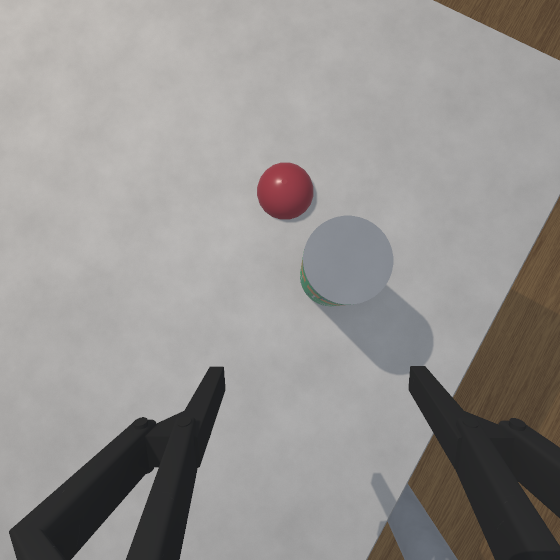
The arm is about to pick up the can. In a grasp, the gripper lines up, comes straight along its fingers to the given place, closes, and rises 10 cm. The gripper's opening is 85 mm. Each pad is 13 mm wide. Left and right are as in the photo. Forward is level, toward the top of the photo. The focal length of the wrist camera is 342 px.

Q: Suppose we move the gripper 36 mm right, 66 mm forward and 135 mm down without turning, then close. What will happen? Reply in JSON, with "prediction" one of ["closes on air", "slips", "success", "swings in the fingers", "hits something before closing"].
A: {"prediction": "success"}

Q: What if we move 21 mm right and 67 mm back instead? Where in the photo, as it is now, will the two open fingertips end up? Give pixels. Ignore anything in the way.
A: (269, 531) and (463, 534)

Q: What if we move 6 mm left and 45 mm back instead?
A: (210, 479) and (398, 481)

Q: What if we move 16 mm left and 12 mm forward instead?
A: (191, 351) and (373, 350)

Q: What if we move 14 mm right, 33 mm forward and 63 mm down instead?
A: (265, 309) and (396, 307)
